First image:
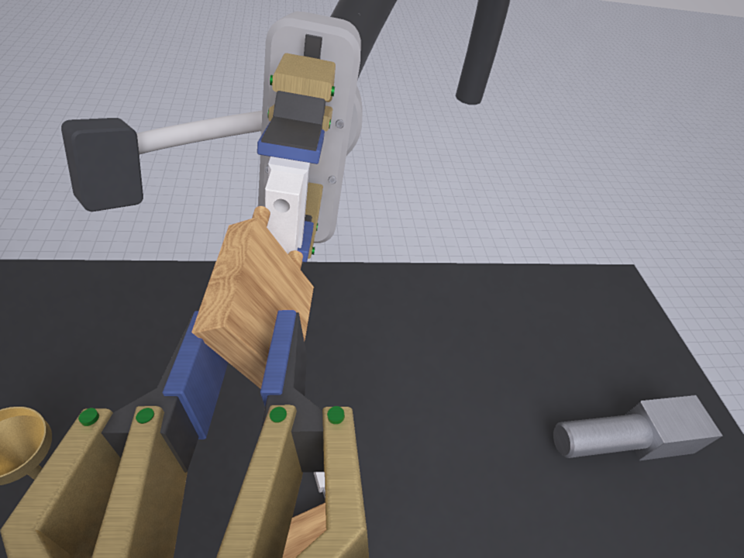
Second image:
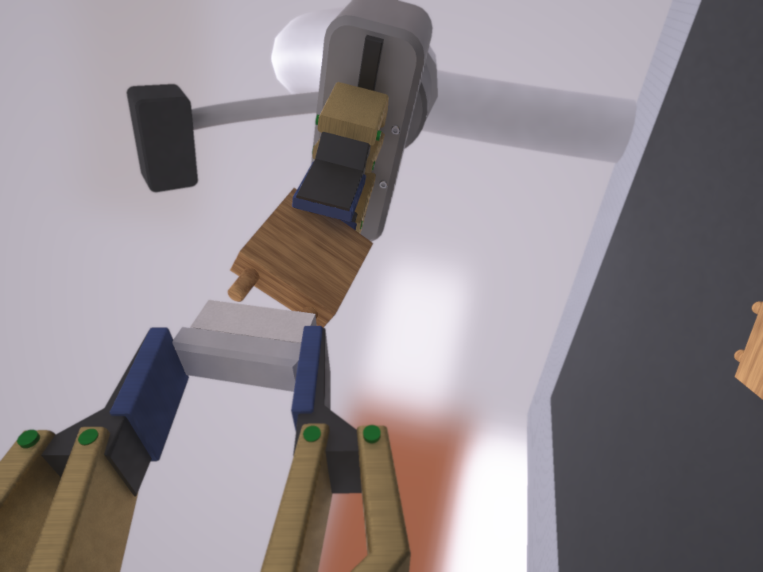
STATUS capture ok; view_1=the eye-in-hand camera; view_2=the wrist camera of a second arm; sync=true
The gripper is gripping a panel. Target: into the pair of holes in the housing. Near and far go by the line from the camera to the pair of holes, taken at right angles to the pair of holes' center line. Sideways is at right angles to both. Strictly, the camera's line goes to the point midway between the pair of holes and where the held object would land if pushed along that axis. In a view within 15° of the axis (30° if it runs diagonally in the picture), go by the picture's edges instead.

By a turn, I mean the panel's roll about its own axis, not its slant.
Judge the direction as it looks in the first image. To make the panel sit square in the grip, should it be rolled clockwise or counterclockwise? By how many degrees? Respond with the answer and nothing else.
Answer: 21° clockwise
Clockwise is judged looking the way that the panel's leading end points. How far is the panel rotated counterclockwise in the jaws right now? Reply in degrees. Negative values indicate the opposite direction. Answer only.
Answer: 21
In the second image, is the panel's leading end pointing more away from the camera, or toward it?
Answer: toward
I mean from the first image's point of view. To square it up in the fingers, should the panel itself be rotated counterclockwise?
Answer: no
